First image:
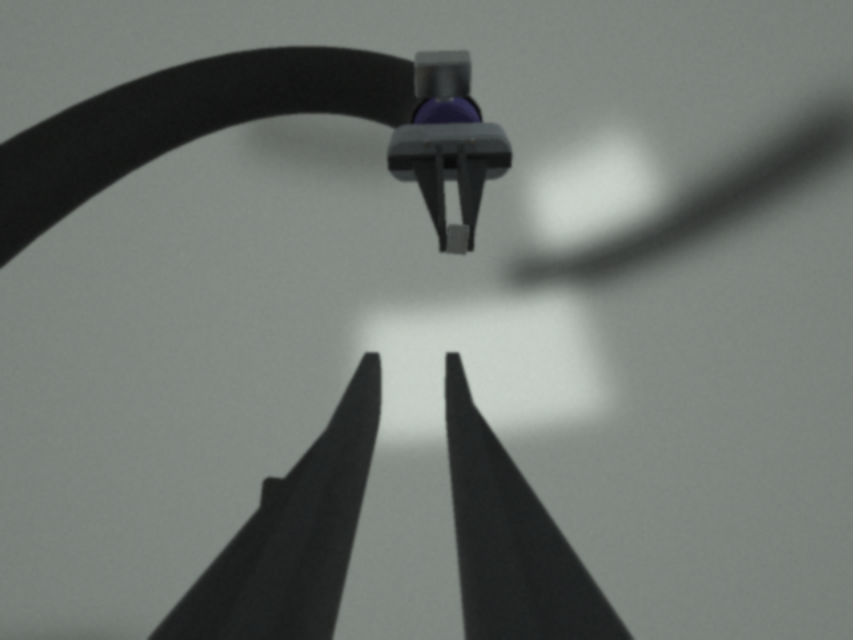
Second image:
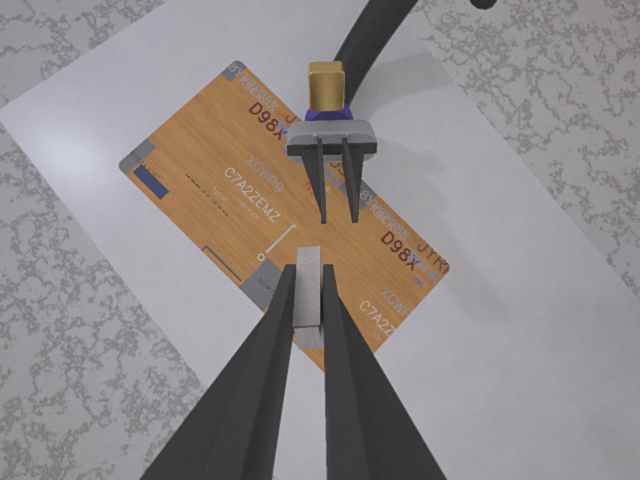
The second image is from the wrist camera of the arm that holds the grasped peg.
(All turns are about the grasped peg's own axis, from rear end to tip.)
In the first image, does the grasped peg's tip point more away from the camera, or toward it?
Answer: Toward
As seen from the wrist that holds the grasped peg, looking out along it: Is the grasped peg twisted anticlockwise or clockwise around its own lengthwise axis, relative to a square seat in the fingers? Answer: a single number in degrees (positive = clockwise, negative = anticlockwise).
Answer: -6
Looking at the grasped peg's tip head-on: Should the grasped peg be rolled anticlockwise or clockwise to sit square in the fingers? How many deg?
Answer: 6° anticlockwise
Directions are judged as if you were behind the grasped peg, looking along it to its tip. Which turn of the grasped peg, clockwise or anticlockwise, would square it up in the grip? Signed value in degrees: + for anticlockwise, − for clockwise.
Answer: -6
